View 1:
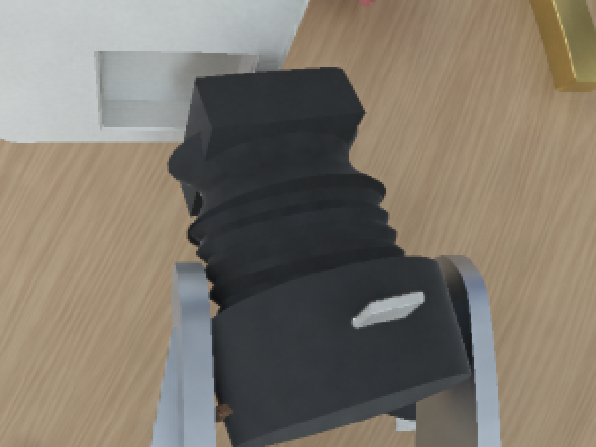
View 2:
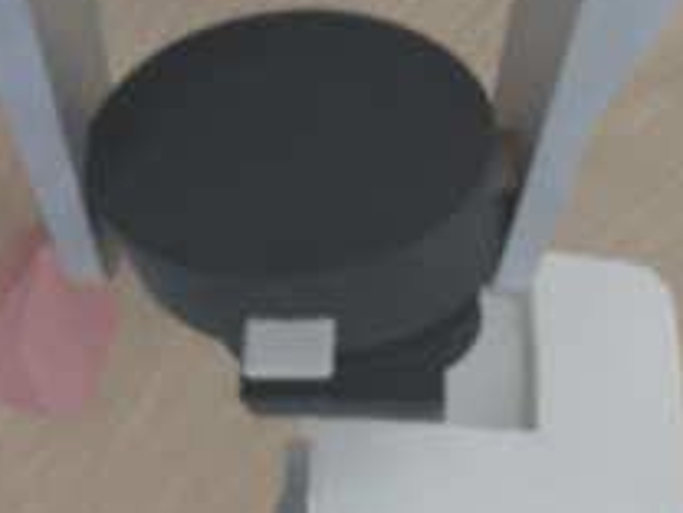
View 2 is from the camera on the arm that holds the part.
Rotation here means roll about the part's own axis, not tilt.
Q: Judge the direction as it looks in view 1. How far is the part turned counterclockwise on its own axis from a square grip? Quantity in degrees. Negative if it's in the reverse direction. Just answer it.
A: -3
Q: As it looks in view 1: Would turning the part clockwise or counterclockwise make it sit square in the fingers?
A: counterclockwise
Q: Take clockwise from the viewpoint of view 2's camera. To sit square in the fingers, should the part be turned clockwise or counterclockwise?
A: counterclockwise
